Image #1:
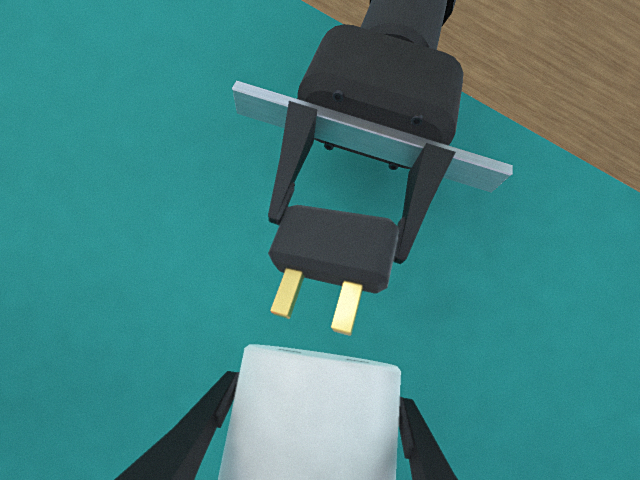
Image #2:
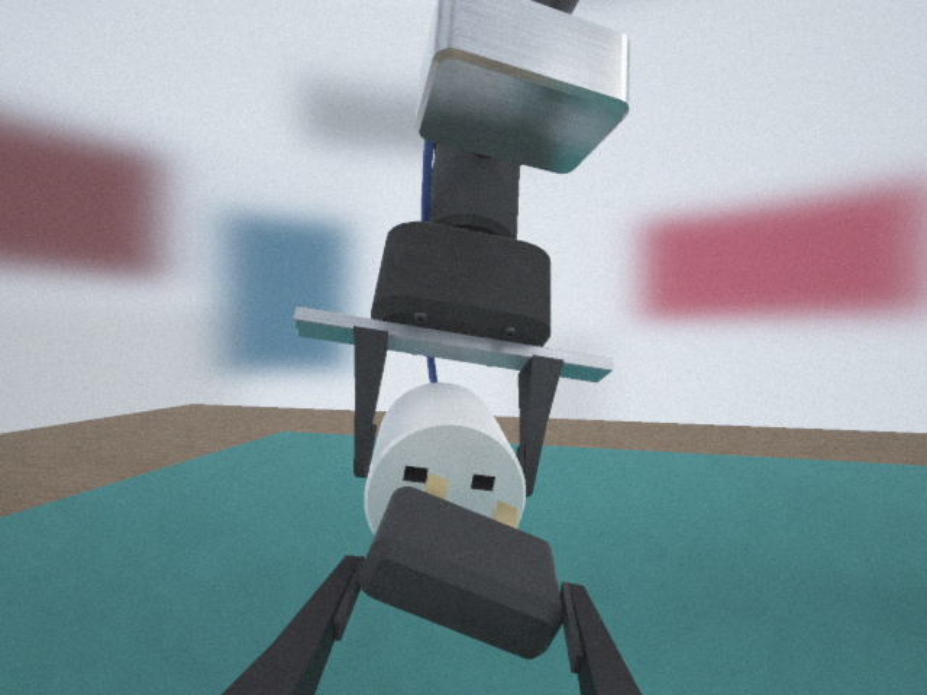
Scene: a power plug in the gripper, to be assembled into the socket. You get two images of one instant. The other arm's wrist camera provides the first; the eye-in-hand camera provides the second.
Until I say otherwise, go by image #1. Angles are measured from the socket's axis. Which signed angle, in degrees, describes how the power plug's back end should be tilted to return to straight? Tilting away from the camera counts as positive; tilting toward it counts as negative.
-6.8°

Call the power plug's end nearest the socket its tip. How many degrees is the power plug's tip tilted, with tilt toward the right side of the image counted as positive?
-9.2°

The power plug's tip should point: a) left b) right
b

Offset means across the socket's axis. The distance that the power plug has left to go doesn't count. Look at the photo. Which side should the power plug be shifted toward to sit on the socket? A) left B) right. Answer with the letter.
B
